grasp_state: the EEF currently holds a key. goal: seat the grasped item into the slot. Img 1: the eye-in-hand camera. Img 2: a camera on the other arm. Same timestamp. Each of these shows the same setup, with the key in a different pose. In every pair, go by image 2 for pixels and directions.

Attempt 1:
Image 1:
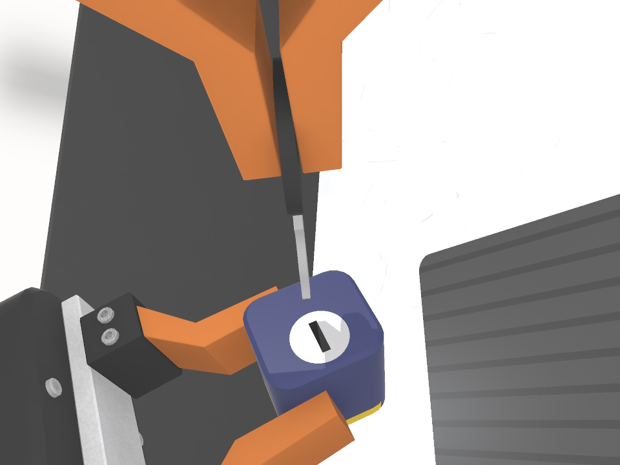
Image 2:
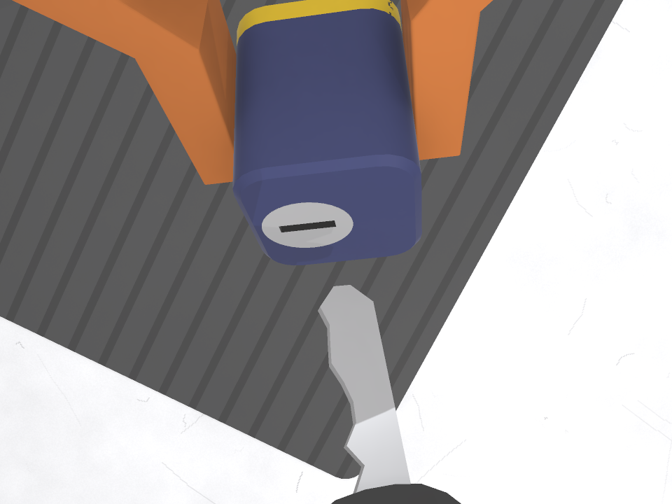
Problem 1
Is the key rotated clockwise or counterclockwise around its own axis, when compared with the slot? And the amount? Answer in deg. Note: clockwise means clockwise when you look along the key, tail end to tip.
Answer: 19 deg clockwise
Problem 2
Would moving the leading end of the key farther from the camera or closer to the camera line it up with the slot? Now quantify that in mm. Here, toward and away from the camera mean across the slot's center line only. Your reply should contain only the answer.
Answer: 1 mm farther
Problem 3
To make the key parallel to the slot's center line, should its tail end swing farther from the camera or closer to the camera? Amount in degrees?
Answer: 4 deg closer
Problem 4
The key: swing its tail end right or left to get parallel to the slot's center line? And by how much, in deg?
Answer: 7 deg left
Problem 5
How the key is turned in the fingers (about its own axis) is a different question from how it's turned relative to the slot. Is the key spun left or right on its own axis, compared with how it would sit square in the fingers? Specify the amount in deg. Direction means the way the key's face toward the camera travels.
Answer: 2 deg left
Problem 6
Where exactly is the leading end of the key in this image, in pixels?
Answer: [340, 287]

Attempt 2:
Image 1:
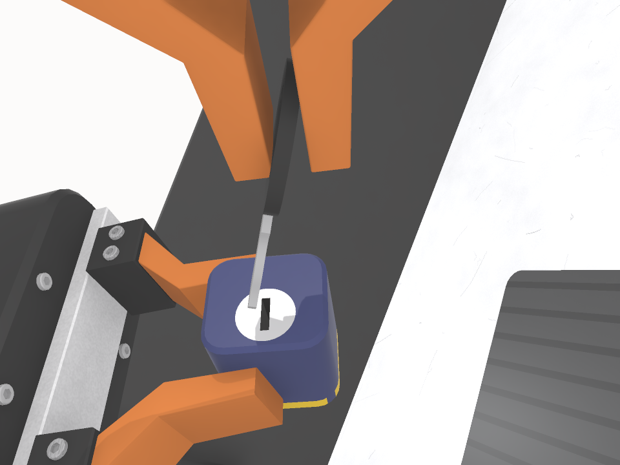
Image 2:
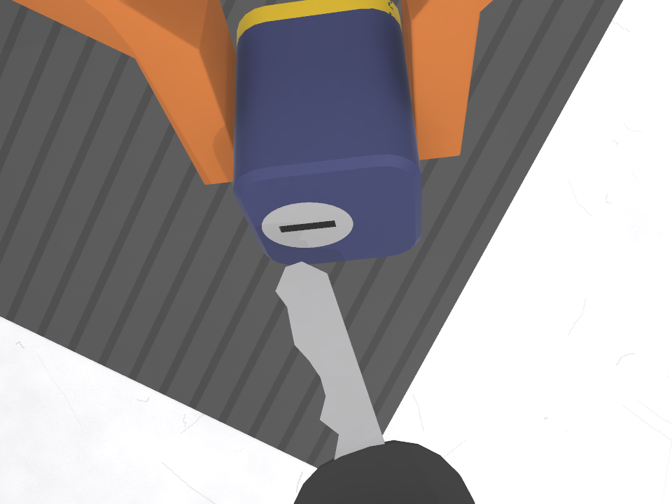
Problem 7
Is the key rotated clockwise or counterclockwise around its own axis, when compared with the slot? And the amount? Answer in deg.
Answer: 1 deg clockwise
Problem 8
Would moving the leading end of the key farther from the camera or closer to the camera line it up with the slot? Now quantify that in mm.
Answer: 1 mm farther
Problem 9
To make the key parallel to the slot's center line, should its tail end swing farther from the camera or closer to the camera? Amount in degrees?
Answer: 16 deg closer
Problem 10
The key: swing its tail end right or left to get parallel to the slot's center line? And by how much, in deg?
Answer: 16 deg left
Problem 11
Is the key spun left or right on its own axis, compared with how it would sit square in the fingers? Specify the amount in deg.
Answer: 0 deg
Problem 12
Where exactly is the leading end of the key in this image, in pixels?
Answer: [294, 265]

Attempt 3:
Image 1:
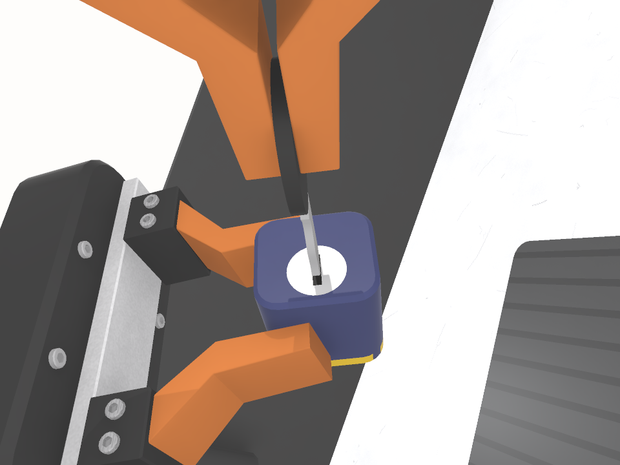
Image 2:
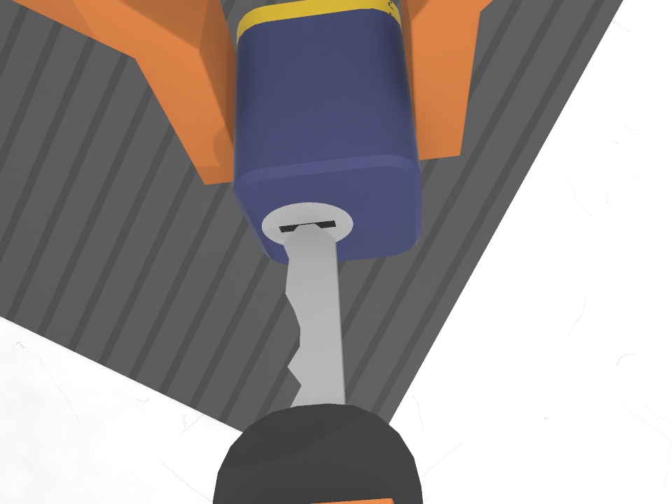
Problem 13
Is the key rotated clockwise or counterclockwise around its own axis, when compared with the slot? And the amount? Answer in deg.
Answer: 0 deg
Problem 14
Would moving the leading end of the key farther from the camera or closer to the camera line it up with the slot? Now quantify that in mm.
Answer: 0 mm
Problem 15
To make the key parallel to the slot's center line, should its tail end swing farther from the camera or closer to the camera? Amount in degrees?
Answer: 0 deg
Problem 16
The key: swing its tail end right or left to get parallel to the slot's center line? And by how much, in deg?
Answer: 0 deg
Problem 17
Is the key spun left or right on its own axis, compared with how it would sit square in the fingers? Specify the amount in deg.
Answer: 0 deg
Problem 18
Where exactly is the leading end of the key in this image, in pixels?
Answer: [307, 227]

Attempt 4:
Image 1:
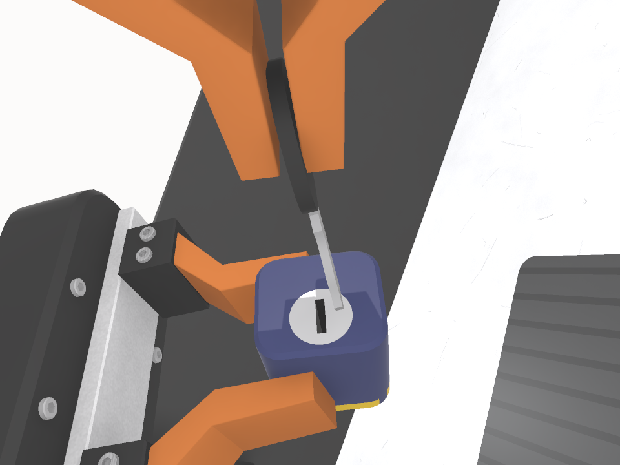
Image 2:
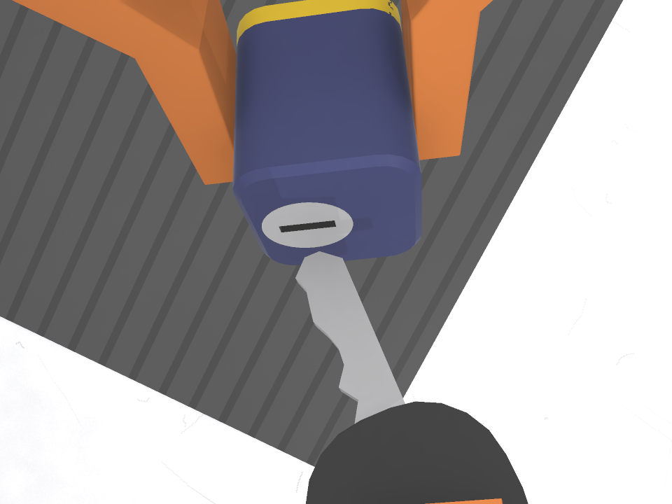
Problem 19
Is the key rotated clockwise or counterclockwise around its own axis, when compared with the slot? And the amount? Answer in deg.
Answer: 4 deg counterclockwise
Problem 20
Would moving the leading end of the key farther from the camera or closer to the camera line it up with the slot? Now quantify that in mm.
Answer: 5 mm closer
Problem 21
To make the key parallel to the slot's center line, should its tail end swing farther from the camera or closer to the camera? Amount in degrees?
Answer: 9 deg farther
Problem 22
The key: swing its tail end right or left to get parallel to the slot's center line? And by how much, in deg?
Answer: 16 deg left
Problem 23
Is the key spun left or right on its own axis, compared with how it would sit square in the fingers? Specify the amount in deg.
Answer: 3 deg left
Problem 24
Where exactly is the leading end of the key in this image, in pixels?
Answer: [313, 257]

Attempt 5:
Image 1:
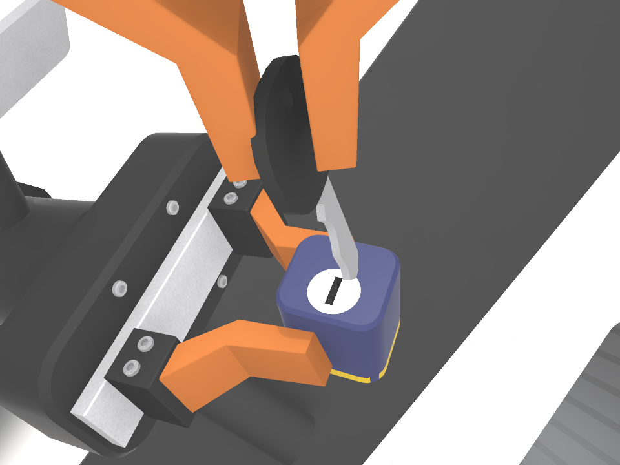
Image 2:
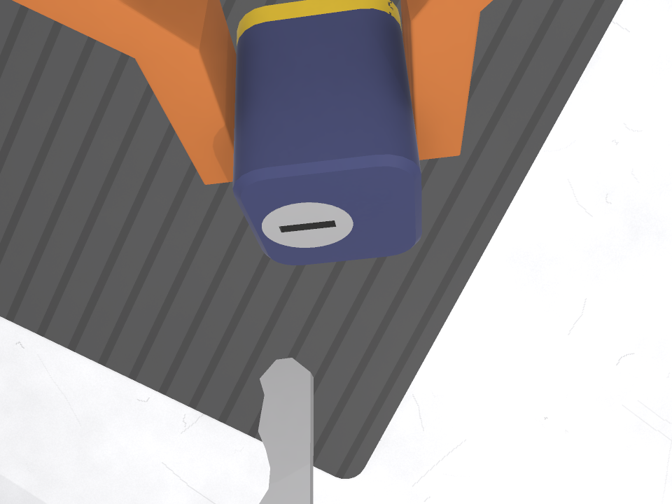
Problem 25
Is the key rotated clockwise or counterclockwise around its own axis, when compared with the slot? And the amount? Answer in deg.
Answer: 5 deg counterclockwise
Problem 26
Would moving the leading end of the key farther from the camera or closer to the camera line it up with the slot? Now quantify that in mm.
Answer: 10 mm closer
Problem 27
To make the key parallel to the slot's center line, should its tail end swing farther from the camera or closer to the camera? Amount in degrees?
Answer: 11 deg farther
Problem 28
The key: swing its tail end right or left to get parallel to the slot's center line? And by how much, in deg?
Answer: 2 deg right
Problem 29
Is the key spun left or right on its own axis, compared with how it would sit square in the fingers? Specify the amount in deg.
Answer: 18 deg right
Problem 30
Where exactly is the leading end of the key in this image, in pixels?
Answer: [285, 361]
